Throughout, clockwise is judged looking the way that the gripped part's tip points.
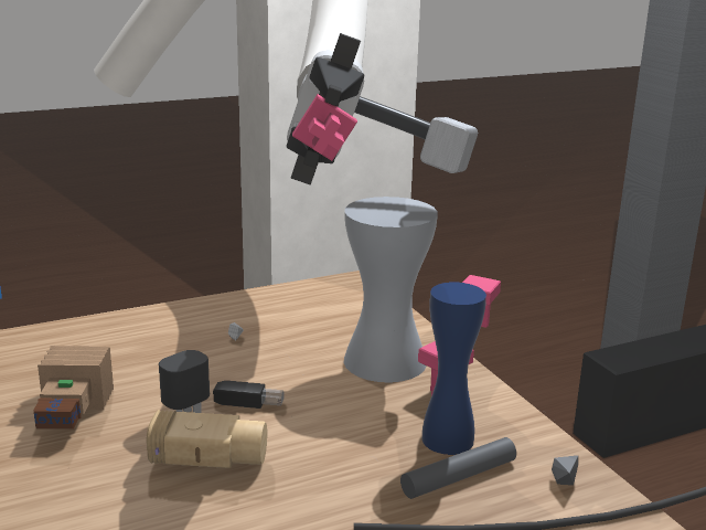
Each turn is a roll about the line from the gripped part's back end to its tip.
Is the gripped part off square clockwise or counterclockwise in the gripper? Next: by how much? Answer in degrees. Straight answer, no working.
14° counterclockwise

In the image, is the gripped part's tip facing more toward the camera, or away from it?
Toward

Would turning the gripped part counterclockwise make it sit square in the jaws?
No
